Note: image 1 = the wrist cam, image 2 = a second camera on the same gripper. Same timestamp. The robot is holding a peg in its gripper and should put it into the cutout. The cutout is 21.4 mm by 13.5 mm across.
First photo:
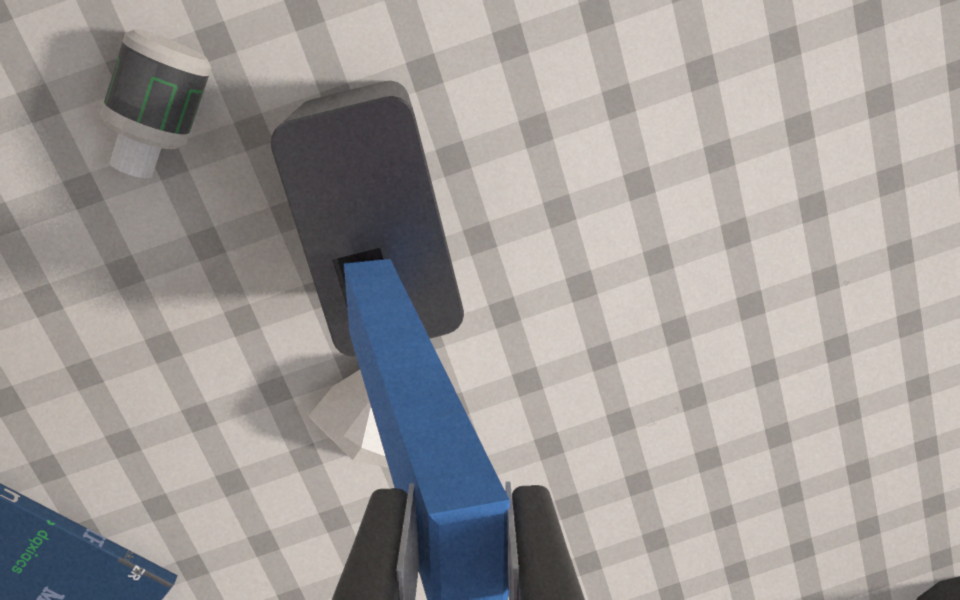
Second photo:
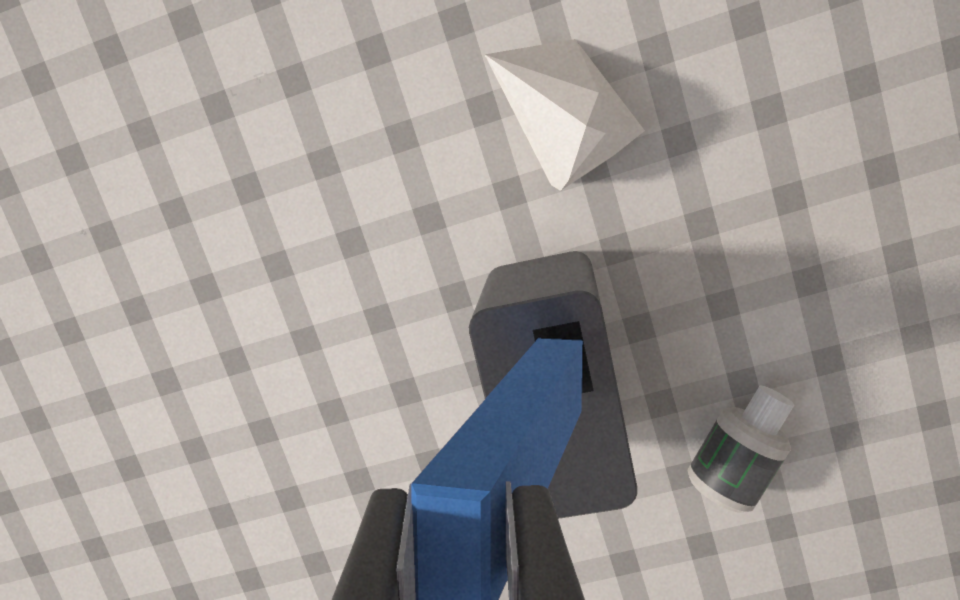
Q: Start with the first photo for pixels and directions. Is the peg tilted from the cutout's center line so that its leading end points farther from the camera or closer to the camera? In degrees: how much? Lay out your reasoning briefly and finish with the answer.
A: Leading end at [368, 294]
50 mm back along its center line: [403, 384]
If it were straight, that would be at [363, 372]
The difference has a component of 11.9 px farther from the camera
At about 4.35 px/mm, that's 11.9 / 4.35 = 2.7 mm
Its back end leans asin(2.7 / 50) = 3° that way, so its leading end points closer to the camera
Final answer: 3° closer
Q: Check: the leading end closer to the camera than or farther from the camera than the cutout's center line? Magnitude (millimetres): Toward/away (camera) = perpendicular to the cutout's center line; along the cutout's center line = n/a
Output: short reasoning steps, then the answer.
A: The first photo: leading end at [368, 294], cutout at [366, 289]
The second photo: leading end at [560, 374], cutout at [563, 360]
Let g be the gap along the axis, d the offset away from the first photo's camera, and s the offset to the right in the first photo
s ≈ 0.7 mm
In the first photo it looks 1.4 mm out along the axis: 0.32 g + 0.95 d = 1.4
In the second photo it looks 3.7 mm out along the axis: 0.31 g - 0.94 d - 0.16 s = 3.7
Solving: g = 8.3 mm, d = -1.3 mm
Final answer: 1.3 mm closer
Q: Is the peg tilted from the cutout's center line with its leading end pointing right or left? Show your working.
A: Leading end at [368, 294]
50 mm back along its center line: [403, 384]
If it were straight, that would be at [363, 372]
The difference has a component of 40.5 px right
At about 4.79 px/mm, that's 40.5 / 4.79 = 8.5 mm
Its back end leans asin(8.5 / 50) = 10° that way, so its leading end points left
Final answer: Left
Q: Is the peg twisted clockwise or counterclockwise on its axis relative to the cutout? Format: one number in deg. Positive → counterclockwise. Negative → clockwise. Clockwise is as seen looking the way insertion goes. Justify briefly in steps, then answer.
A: Across its leading end, its midline runs from [350, 296] to [386, 292]
Matched to the cutout, that would run from [351, 300] to [386, 289]
So it's rolled about 12° clockwise
Final answer: -12
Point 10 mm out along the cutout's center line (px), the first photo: [365, 301]
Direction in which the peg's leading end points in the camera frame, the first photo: [-0.26, -0.38, 0.89]
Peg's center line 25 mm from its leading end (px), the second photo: [544, 399]
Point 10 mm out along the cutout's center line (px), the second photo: [563, 372]
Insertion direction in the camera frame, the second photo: [0.11, -0.24, 0.97]
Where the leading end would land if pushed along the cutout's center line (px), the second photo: [560, 364]
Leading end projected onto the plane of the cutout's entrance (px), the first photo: [369, 285]
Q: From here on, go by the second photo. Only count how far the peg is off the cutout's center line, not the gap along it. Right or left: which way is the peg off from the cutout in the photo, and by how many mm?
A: Left, 0.9 mm
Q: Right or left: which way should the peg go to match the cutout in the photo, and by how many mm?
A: Right, 0.9 mm
